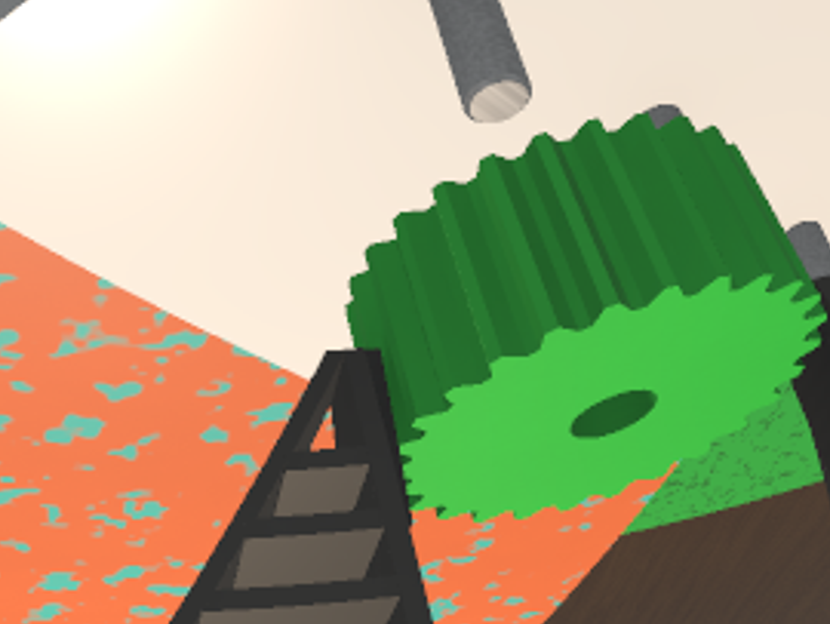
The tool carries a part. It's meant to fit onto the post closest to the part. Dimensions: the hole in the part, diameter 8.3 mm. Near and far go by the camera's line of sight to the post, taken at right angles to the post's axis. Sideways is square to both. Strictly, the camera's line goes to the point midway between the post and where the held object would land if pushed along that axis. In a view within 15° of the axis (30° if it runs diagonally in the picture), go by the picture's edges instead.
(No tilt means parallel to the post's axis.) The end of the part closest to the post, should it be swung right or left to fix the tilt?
It should be swung right.
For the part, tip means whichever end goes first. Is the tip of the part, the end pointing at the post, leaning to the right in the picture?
No
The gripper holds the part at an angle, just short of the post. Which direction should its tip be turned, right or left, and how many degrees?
Right, 2.9 degrees
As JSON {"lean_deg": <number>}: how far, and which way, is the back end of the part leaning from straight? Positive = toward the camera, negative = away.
{"lean_deg": -1.9}
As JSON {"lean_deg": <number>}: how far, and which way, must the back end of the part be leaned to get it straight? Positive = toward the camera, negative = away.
{"lean_deg": 1.9}
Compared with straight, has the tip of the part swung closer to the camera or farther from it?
closer
